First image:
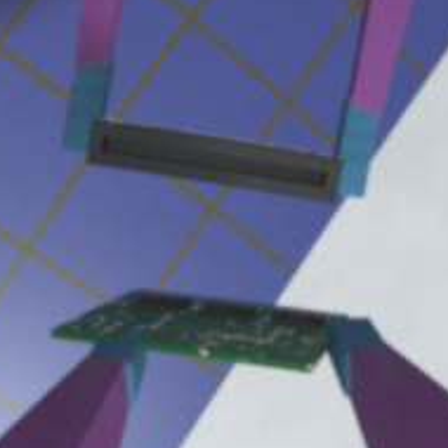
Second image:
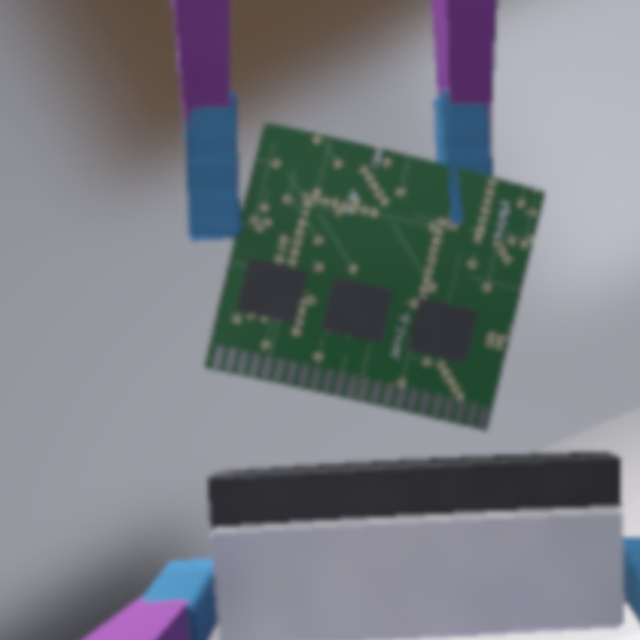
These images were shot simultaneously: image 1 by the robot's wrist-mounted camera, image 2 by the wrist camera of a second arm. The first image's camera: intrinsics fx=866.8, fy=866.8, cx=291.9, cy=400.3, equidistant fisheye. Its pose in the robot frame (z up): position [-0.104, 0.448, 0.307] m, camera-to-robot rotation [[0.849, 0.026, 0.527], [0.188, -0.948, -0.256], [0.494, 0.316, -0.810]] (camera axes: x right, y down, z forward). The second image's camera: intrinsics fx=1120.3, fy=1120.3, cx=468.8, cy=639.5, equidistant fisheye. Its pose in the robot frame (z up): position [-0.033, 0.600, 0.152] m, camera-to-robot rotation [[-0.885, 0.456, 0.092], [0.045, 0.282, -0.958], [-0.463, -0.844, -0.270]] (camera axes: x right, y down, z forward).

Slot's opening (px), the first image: (214, 160)
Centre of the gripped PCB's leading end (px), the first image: (239, 303)
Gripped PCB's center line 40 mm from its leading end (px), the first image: (177, 348)
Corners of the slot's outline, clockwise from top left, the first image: (104, 135), (327, 172), (324, 188), (101, 151)
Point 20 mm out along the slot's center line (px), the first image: (213, 165)
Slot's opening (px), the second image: (413, 461)
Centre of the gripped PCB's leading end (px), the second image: (346, 399)
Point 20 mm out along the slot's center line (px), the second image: (406, 315)
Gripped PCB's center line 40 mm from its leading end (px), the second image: (404, 162)
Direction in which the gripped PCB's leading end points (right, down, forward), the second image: [-0.23, 0.95, 0.19]
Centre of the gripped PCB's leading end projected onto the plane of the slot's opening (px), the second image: (349, 451)
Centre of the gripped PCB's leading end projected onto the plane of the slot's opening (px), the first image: (238, 295)

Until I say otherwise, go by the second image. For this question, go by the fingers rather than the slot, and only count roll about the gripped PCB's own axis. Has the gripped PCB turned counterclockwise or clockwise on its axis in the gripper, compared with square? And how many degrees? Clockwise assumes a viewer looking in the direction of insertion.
Clockwise, 6°

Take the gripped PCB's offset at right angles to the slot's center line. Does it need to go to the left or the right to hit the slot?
right

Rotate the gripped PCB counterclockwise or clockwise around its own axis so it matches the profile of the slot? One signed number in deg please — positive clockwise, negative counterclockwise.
6

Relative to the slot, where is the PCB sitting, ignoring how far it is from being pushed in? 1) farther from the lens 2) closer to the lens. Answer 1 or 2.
1

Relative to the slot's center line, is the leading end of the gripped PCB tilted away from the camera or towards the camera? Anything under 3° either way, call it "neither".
neither

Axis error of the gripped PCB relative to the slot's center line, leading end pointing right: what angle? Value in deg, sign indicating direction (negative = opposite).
-16

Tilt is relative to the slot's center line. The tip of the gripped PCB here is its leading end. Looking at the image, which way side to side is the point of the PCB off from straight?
Left
